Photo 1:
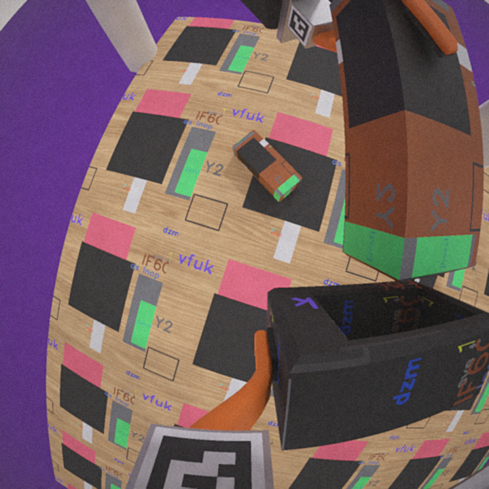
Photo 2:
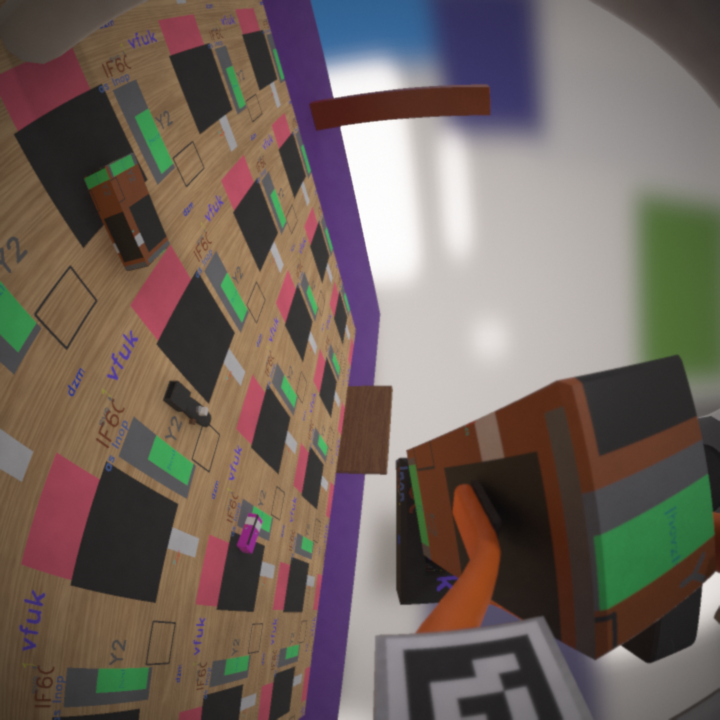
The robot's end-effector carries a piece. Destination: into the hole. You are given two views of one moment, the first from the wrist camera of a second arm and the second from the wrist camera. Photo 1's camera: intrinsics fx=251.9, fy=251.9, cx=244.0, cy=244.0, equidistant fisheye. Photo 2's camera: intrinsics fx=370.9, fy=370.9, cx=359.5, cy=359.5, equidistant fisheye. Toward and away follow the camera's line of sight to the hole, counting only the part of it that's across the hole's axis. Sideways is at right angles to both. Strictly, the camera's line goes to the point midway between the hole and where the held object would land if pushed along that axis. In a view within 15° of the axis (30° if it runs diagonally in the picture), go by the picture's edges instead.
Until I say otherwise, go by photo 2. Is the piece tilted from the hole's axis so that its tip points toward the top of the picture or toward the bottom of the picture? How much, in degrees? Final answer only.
0 degrees
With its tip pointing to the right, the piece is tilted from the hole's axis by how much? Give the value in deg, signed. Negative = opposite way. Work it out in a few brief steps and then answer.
Tip at [451, 494]
50 mm back along its center line: [518, 498]
If it were straight, that would be at [497, 501]
The difference has a component of 21.2 px to the right
At about 3.9 px/mm, that's 21.2 / 3.9 = 5.4 mm
Its rear end leans asin(5.4 / 50) = 6° that way, so its tip points to the left
=> -6
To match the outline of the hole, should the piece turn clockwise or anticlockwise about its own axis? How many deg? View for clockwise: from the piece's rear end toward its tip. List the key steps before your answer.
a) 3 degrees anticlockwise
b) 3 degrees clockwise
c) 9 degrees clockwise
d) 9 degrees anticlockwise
Across its tip, its midline runs from [442, 446] to [459, 541]
Matched to the hole, that would run from [450, 446] to [452, 543]
So it's rolled about 9° anticlockwise
=> c
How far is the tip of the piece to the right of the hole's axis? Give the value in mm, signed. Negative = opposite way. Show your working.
Tip at [451, 494], hole at [466, 519]
Gap along the axis ≈ 10.3 mm
Pushed straight in, it lands at [445, 494]
Its miss has a component of 19.9 px to the left
Scale that way ≈ 2.48 px/mm
Offset = 19.9 / 2.48 = 8.0 mm
=> -8.0
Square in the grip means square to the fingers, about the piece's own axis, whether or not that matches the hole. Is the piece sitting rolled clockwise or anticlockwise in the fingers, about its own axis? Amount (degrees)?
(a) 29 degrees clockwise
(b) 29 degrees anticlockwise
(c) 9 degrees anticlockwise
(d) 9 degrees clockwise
c
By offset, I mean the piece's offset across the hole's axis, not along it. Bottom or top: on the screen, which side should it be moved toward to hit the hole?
bottom
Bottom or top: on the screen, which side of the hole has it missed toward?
top
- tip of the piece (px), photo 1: [411, 262]
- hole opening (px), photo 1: [395, 303]
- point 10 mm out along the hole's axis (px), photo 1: [399, 269]
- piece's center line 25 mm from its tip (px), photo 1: [418, 182]
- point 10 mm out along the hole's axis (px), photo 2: [473, 521]
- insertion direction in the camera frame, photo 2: [0.02, 0.32, 0.95]
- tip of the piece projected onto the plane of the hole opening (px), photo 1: [408, 292]
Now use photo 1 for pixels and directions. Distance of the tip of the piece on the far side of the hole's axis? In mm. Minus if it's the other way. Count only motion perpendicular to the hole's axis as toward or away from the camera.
12.8
